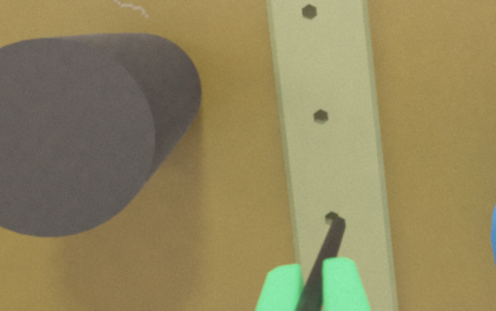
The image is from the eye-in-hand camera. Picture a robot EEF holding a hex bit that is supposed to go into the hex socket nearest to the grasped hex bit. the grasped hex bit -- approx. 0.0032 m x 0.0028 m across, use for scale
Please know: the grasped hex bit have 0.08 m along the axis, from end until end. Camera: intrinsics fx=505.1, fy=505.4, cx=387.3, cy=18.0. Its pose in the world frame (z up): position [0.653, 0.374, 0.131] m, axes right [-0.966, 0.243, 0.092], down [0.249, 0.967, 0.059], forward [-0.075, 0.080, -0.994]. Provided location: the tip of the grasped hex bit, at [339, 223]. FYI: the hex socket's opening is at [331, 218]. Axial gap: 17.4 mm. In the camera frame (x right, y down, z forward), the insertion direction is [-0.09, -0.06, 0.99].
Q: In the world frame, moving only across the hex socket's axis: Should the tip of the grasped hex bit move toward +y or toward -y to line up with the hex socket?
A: +y
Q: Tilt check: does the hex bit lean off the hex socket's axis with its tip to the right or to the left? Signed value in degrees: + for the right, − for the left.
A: 5
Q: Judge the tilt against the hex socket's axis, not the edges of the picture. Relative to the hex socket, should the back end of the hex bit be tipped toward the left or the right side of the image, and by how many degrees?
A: Toward the right side, 5 degrees
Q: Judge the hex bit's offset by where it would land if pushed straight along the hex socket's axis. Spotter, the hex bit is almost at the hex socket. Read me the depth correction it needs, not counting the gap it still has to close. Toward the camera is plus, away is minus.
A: -7.0 mm
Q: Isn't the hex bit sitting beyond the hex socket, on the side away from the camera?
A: No
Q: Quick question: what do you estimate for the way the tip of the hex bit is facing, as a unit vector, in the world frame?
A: [-0.02, 0.24, -0.97]
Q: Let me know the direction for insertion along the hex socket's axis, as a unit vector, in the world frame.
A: [0.00, 0.00, -1.00]
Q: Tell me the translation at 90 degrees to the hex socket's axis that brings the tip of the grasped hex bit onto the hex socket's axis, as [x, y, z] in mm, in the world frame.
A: [3.6, 6.3, 0.0]
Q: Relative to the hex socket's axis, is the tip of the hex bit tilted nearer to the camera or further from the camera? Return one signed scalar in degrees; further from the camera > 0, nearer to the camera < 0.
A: 13
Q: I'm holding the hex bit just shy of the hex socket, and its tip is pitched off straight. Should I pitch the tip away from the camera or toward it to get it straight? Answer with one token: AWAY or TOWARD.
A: TOWARD
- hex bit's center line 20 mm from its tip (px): [330, 249]
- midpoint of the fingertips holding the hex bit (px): [313, 272]
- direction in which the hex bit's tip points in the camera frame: [-0.01, 0.17, 0.99]
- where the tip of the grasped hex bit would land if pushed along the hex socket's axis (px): [339, 191]
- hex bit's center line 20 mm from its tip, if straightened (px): [339, 274]
